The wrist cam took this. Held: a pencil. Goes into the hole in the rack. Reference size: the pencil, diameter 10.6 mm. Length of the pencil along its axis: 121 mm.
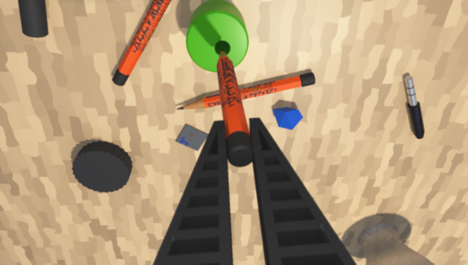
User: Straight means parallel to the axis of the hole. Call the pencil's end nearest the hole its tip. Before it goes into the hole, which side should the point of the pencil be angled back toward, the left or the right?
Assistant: It should be angled back toward the right.
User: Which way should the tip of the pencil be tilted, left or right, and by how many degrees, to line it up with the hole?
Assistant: Right, 3 degrees
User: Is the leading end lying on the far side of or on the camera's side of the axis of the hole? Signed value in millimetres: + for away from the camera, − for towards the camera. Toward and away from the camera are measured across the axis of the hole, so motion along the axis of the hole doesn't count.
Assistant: +1.2
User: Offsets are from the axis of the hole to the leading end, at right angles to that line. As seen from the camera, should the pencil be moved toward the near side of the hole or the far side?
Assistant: near
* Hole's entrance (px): [222, 48]
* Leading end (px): [221, 50]
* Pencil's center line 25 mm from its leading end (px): [224, 63]
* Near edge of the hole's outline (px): [222, 40]
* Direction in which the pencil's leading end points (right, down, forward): [-0.10, -0.55, 0.83]
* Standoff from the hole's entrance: 0.2 mm
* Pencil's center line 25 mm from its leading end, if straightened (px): [222, 63]
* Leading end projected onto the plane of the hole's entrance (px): [221, 49]
